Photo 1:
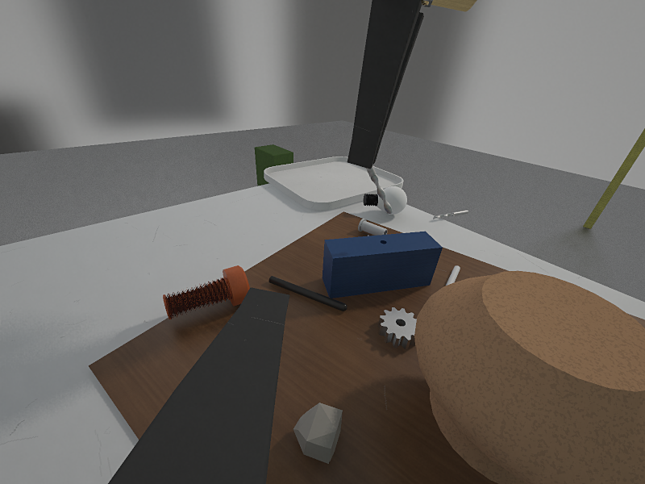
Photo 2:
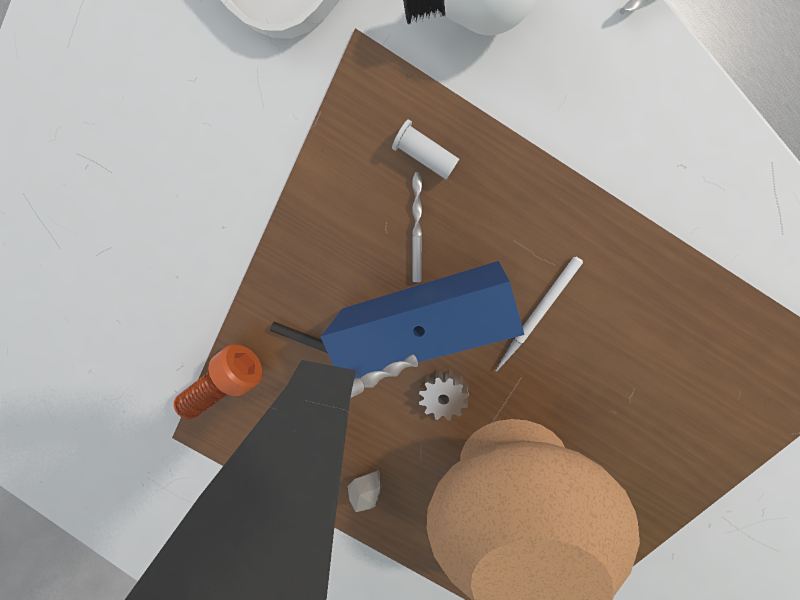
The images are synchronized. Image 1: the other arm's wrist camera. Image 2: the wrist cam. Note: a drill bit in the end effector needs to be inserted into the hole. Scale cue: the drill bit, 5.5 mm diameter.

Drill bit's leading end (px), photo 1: (390,212)
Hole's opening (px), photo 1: (383,242)
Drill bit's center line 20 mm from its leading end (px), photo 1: (380,191)
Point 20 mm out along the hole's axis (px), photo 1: (387,222)
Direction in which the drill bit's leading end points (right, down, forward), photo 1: [0.47, 0.82, 0.32]
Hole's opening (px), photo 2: (418,331)
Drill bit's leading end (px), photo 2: (414,360)
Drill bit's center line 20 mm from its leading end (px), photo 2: (384,374)
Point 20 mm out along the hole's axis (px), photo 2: (415,349)
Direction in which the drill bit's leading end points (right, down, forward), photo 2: [0.62, -0.14, 0.77]
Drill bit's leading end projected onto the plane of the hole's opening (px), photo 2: (420,333)
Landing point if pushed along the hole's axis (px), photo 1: (384,242)
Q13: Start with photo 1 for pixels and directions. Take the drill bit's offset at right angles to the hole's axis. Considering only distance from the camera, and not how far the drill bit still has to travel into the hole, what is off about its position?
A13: It is too close to the camera
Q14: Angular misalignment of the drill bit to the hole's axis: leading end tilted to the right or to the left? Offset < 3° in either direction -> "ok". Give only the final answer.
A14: Right
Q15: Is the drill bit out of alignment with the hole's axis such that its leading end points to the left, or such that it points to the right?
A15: Right
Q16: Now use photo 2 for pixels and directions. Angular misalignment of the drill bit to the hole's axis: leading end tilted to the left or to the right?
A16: Right
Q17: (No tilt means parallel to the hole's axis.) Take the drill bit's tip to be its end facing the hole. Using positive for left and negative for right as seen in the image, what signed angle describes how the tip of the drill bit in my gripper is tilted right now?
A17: -32°
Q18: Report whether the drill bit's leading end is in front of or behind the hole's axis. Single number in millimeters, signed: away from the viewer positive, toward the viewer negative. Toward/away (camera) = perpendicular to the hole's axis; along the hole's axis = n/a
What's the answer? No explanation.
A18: 0.9
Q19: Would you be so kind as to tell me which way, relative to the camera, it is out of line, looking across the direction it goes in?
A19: Away from the camera
